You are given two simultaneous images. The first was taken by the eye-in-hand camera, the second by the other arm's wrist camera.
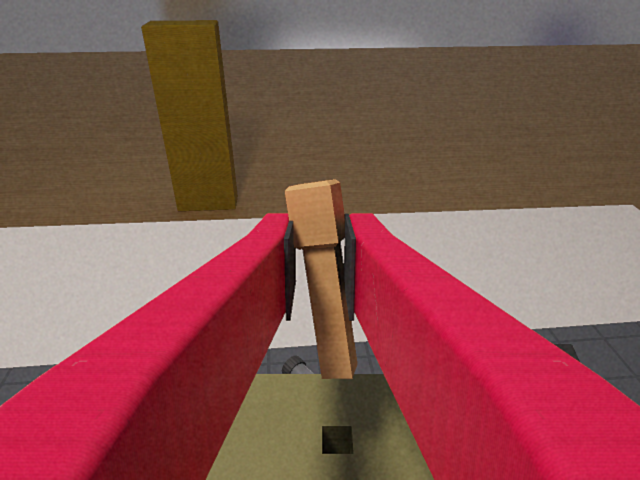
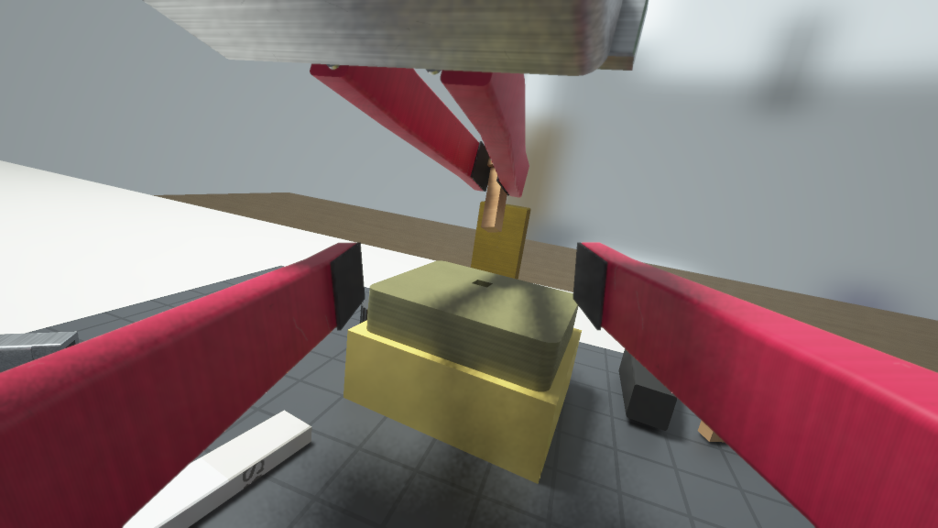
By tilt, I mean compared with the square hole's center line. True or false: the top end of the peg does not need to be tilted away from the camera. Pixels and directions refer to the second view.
True
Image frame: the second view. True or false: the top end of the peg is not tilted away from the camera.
False
